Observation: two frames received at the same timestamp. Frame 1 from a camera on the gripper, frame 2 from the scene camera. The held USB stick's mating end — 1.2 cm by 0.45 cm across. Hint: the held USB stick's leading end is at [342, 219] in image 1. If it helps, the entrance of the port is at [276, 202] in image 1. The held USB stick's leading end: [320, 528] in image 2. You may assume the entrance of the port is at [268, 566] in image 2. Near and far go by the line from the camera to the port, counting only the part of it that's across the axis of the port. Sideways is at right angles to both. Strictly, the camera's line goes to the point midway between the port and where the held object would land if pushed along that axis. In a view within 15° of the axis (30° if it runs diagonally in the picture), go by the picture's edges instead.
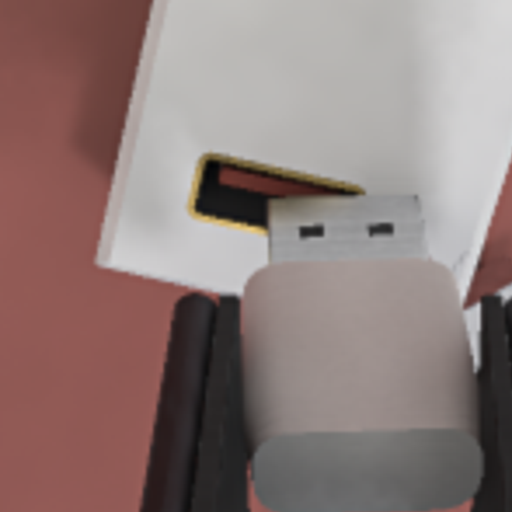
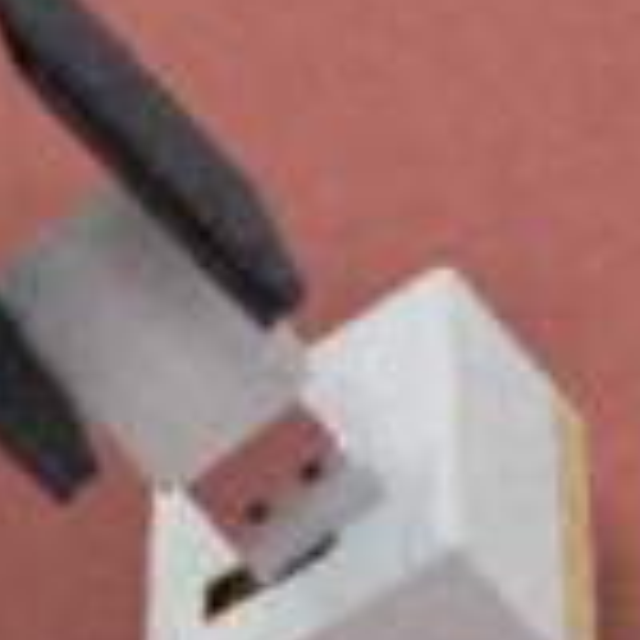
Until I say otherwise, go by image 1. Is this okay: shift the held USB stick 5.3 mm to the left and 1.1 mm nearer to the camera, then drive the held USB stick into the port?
No. Tilt the held USB stick's rear end 2.3 degrees to the left, pivoting on its tip. Roll it 14.5 degrees clockwise, as seen from its rear end. Then make that move, and guide it straight in.
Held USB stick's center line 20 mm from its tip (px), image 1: [356, 361]
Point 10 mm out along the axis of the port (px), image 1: [272, 264]
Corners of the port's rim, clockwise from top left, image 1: [205, 157], [361, 192], [345, 246], [192, 212]
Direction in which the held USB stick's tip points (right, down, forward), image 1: [-0.06, -0.31, 0.95]
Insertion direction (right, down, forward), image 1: [-0.02, -0.29, 0.96]
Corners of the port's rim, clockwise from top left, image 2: [205, 585], [332, 507], [332, 546], [204, 625]
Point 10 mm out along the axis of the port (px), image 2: [189, 482]
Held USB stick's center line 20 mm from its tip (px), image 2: [169, 352]
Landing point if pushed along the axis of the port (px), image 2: [323, 532]
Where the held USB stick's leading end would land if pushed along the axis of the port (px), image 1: [342, 216]
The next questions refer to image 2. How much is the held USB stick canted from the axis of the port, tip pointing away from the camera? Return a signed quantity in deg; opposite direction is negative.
1.9
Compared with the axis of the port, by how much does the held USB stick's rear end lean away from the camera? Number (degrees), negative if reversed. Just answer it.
-1.9
